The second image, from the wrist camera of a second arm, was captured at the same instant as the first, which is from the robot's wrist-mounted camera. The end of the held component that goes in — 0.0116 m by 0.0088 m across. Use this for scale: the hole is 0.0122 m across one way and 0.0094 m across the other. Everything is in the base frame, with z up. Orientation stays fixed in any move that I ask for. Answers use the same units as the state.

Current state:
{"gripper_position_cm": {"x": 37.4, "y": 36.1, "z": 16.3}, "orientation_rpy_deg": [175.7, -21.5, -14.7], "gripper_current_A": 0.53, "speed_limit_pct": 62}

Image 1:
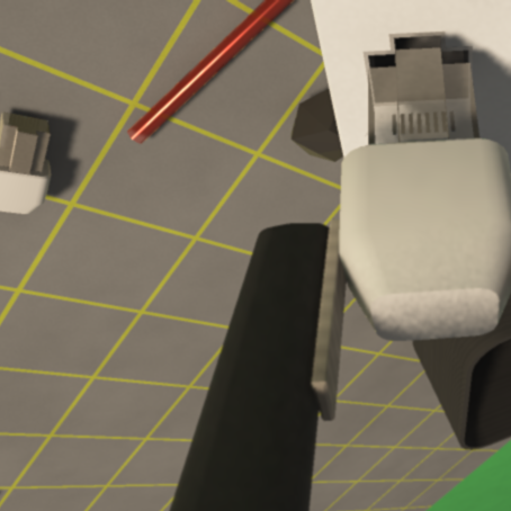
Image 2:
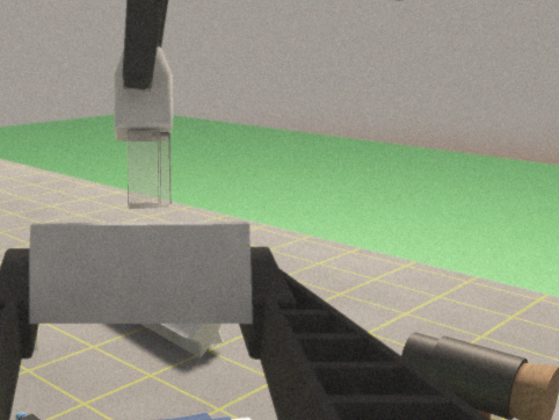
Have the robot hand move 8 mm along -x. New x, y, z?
{"x": 36.6, "y": 36.1, "z": 16.3}
